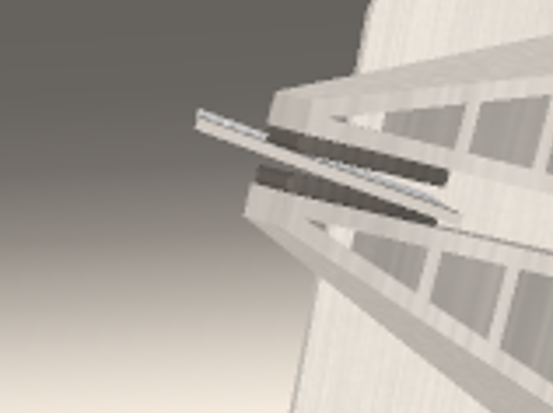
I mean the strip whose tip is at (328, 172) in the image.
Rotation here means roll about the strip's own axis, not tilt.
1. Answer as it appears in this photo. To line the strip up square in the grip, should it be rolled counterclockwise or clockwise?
Counterclockwise
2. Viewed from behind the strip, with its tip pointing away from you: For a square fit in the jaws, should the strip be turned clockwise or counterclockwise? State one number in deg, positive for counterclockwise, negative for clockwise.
-6
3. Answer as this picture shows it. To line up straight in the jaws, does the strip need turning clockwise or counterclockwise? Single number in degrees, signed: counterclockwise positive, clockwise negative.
6
